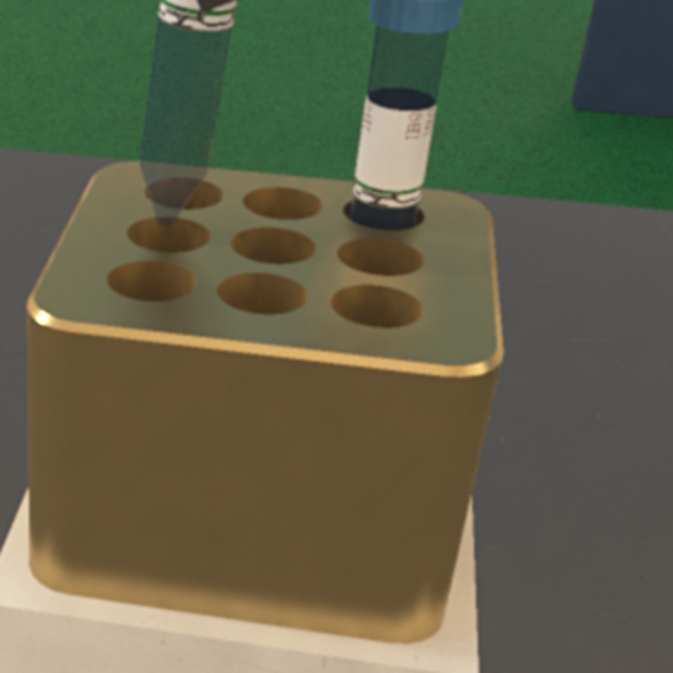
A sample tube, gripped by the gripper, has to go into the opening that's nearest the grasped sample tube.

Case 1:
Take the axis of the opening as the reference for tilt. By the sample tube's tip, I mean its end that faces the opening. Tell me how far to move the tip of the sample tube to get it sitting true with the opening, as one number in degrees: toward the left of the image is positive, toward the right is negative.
-5.0°
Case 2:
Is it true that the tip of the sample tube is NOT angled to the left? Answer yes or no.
no
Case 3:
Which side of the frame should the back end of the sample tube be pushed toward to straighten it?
Left
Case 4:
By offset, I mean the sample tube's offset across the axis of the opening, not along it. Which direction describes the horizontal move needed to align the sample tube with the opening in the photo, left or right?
Right
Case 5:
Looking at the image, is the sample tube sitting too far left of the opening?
Yes
